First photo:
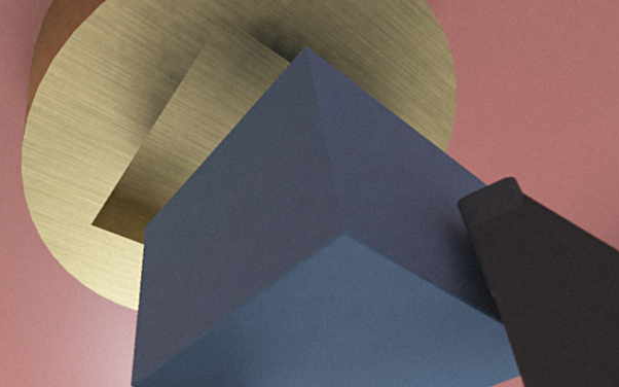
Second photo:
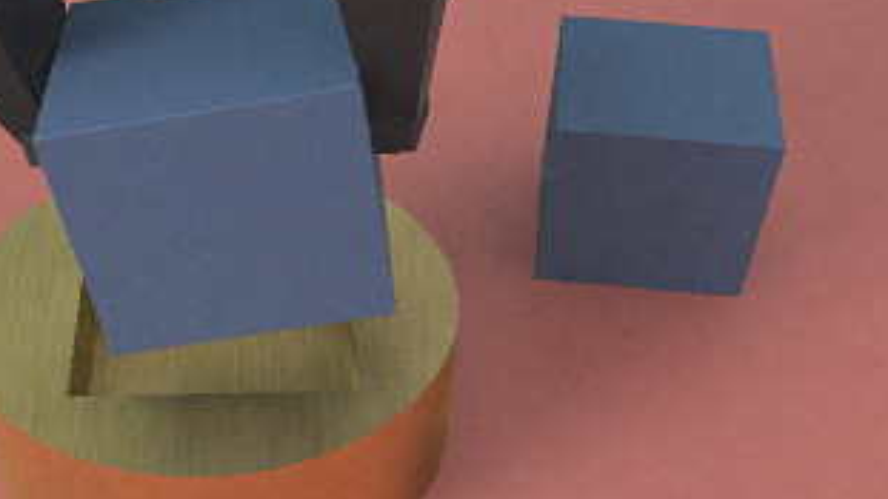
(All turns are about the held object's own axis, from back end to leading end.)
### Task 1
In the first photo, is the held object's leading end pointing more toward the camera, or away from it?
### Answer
away
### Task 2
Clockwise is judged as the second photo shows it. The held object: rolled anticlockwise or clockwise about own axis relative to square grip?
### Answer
anticlockwise
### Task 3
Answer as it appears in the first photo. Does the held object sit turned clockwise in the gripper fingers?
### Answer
no
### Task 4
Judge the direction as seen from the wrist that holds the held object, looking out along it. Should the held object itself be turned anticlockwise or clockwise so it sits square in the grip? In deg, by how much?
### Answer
clockwise, 14°
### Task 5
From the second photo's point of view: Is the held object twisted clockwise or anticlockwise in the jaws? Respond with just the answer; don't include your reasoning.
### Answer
anticlockwise
